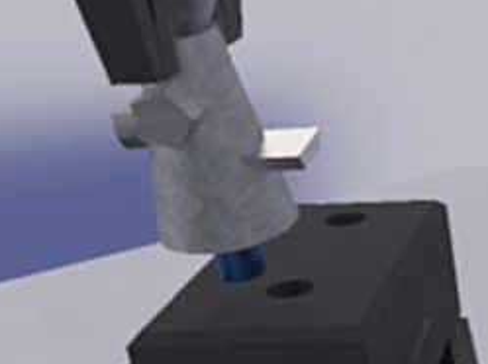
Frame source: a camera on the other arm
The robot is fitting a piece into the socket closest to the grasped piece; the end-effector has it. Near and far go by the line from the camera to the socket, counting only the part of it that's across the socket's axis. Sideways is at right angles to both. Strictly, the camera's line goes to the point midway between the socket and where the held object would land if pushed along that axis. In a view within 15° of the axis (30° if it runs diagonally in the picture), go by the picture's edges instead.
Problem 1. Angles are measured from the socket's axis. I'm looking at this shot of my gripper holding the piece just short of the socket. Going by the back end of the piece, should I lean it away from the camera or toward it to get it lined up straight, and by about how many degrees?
Away from the camera, 4°
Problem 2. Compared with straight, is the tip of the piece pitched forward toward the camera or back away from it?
The tip is pitched back away from the camera.
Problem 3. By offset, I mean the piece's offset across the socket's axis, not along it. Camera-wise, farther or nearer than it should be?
Nearer
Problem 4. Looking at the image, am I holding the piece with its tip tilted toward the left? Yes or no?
No
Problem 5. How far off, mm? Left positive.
4.1 mm
